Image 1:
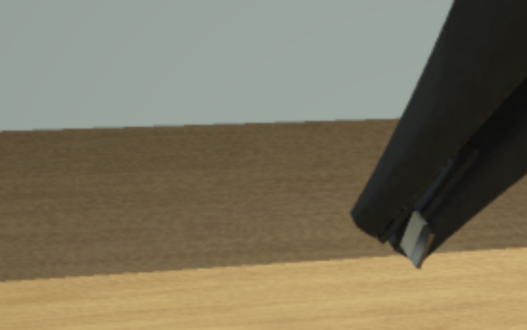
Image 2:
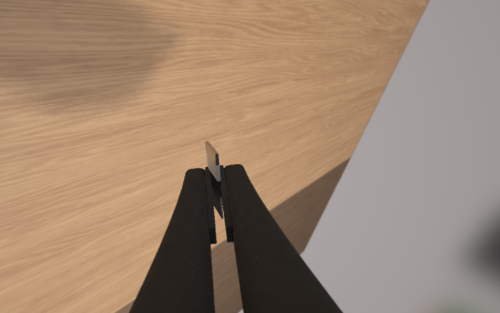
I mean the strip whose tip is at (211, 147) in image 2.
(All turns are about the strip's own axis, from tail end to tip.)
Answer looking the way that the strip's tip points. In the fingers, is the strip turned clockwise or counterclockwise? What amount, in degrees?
19 deg clockwise
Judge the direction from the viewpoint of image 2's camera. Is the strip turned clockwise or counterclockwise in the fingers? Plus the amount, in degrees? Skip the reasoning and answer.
19 deg counterclockwise
